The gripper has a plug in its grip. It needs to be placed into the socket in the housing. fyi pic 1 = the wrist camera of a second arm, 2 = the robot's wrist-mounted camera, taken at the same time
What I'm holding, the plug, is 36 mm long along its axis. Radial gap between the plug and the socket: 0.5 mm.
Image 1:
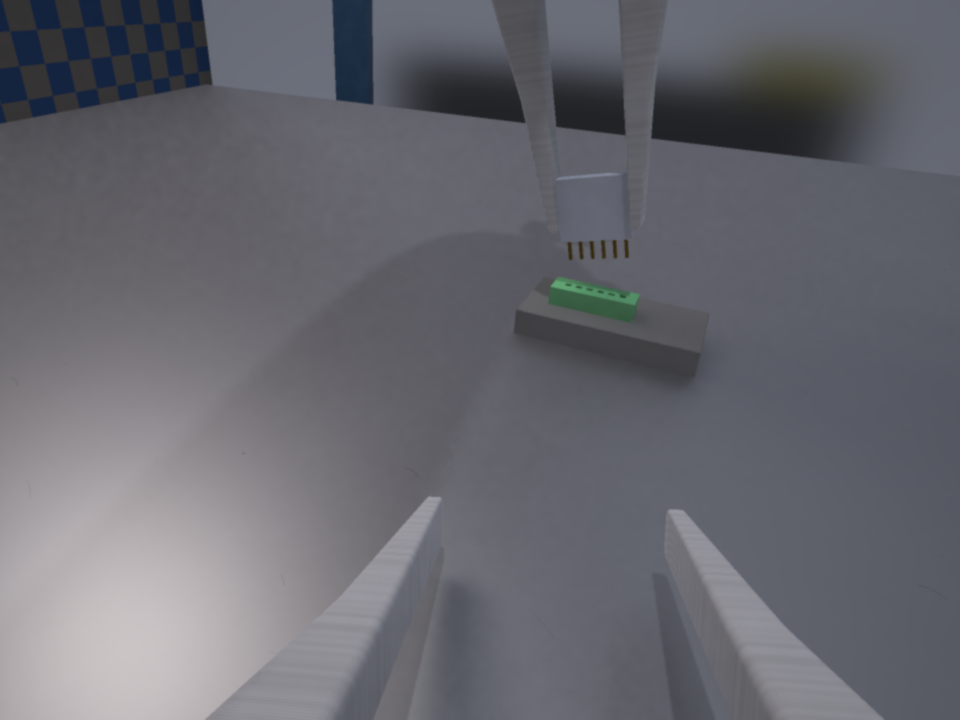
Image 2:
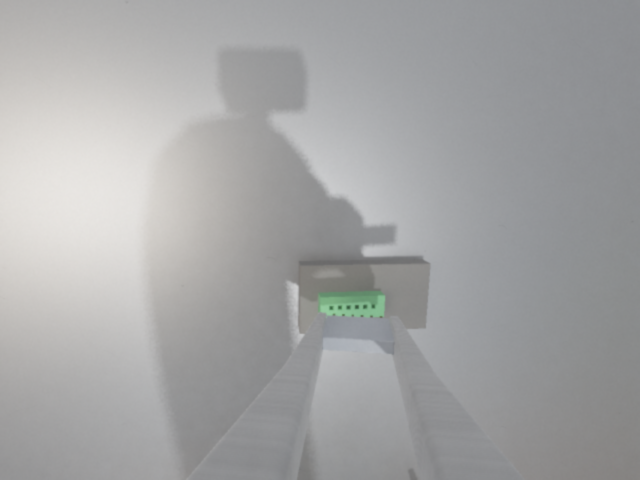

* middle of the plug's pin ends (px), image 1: (598, 258)
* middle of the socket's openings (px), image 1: (595, 290)
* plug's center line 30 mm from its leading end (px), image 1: (593, 190)
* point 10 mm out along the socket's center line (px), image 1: (598, 270)
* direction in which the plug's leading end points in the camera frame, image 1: [0.14, 0.91, 0.39]
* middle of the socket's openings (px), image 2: (352, 307)
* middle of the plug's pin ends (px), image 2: (357, 316)
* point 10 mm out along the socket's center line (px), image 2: (356, 313)
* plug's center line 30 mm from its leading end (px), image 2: (357, 339)
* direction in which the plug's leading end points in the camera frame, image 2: [0.10, -0.14, 0.99]
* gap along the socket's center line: 15.1 mm
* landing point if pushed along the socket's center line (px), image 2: (351, 306)
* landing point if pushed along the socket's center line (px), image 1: (593, 289)
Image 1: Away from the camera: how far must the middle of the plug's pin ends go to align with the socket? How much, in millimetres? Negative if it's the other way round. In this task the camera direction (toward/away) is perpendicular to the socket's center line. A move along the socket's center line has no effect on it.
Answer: -1.0
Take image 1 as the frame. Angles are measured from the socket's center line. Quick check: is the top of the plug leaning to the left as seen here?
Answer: Yes.
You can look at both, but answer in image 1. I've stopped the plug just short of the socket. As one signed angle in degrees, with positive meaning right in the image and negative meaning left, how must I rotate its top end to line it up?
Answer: 13°
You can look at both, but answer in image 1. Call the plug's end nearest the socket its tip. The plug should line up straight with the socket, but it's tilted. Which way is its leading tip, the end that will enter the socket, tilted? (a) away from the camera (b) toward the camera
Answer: b
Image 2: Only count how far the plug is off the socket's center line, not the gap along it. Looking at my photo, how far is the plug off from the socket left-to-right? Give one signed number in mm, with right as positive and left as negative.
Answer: -1.1 mm
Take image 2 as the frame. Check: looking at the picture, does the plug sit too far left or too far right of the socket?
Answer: Too far left
